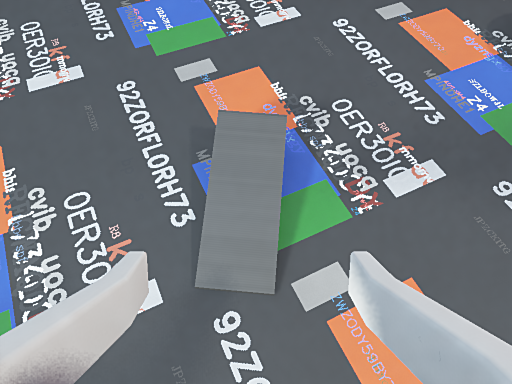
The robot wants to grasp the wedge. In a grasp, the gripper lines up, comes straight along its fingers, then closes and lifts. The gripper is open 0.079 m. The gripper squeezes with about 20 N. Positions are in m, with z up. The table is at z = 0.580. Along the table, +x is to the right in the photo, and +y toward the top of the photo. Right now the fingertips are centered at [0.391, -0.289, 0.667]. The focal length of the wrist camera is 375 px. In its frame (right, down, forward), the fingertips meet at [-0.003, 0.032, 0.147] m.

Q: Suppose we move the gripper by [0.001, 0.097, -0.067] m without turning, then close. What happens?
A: It's held firmly, and lifts cleanly.

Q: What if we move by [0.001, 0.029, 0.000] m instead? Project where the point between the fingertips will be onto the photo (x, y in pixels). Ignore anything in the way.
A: [252, 209]

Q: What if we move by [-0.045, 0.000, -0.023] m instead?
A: [147, 290]
